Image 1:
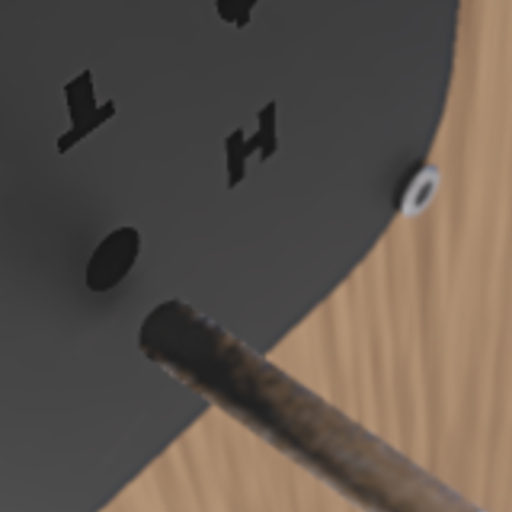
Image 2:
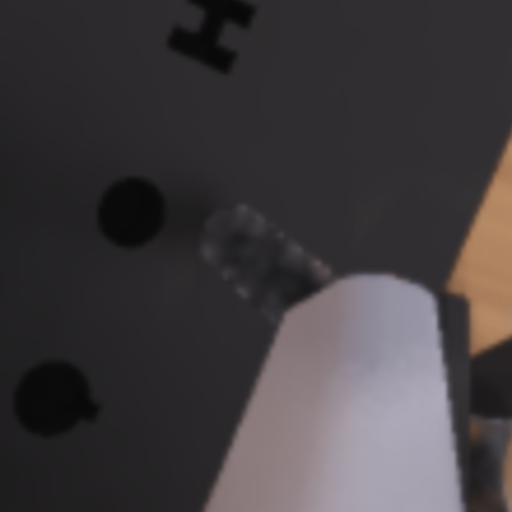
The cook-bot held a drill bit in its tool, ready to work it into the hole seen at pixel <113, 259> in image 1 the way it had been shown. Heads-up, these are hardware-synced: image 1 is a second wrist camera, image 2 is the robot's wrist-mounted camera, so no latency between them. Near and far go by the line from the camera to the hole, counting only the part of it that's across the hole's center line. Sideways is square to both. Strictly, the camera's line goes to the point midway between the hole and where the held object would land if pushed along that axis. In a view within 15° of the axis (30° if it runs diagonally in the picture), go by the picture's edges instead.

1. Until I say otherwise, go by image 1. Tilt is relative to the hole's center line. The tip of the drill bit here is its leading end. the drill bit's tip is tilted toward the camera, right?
no
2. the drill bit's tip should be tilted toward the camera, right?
yes
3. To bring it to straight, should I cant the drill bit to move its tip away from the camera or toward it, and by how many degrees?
Tip toward the camera, 9°
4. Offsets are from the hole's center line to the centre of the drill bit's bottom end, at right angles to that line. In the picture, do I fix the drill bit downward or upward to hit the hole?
Fix it upward in the picture.
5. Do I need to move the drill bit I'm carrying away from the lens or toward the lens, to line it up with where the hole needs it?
I need to move it toward the lens.
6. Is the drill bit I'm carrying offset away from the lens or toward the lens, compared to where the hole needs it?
It's offset away from the lens.
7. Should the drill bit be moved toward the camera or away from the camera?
toward the camera
